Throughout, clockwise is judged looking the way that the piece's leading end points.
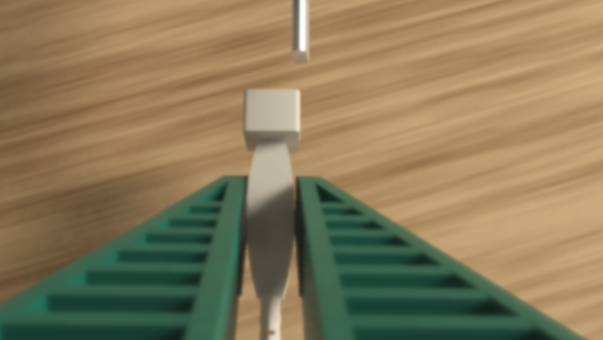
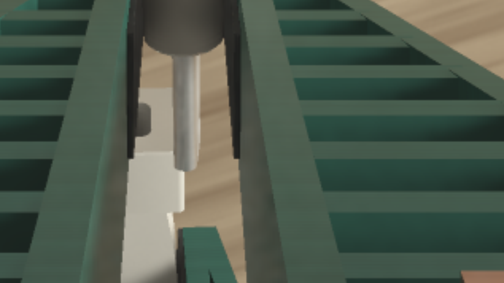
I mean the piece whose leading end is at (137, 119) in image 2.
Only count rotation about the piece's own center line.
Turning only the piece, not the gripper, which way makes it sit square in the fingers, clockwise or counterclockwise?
Clockwise
